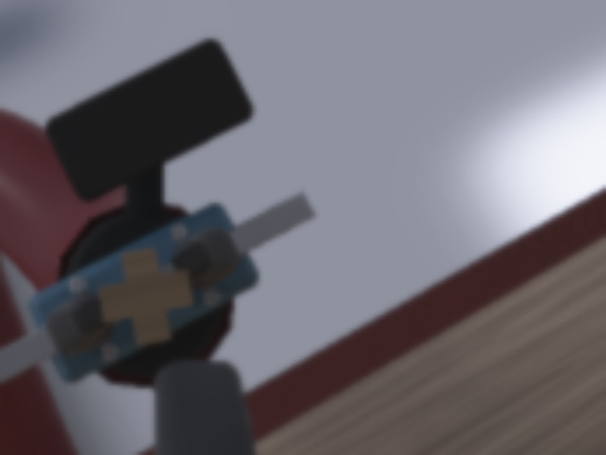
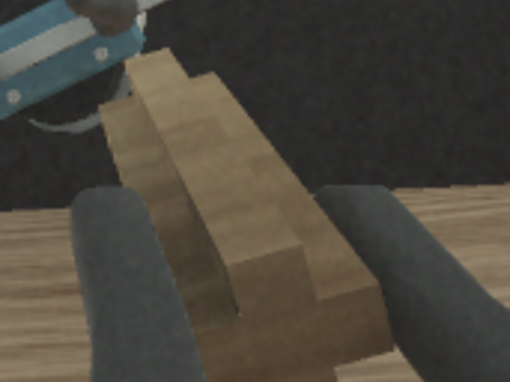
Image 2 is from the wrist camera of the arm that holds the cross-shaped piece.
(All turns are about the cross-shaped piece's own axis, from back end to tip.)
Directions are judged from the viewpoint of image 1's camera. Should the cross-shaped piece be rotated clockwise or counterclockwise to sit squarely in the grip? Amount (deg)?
16° counterclockwise
